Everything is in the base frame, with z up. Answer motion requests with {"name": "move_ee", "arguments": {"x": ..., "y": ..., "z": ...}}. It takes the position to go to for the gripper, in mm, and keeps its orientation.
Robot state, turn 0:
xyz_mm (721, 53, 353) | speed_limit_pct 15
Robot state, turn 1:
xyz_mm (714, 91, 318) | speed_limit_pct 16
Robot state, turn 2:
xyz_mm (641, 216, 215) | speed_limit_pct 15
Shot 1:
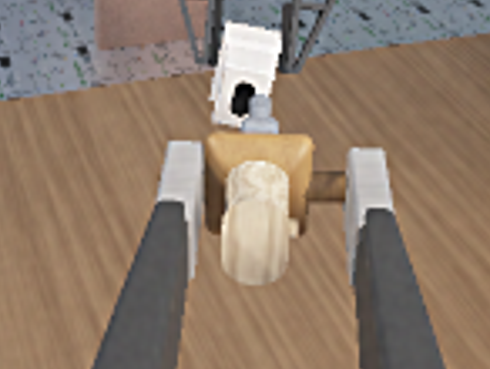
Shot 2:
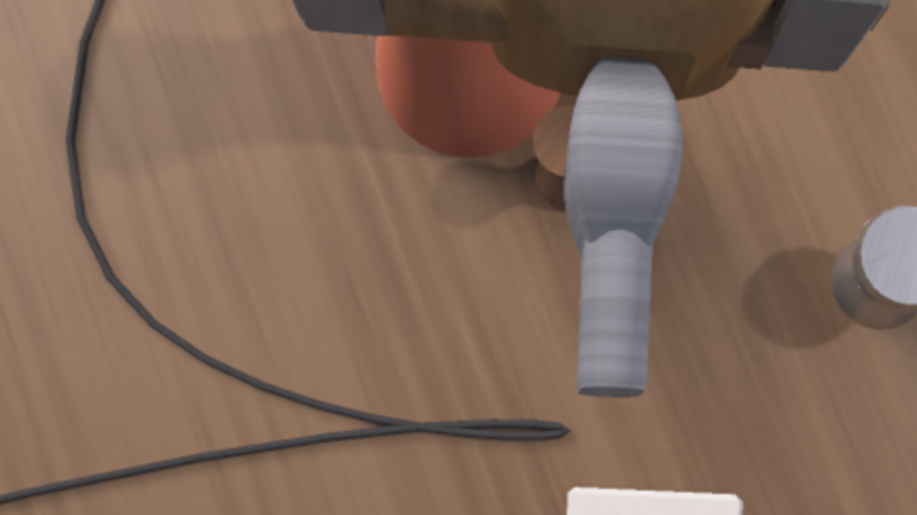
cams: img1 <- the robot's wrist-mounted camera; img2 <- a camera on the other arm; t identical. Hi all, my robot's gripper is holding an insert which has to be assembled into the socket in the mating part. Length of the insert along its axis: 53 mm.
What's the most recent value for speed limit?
15%
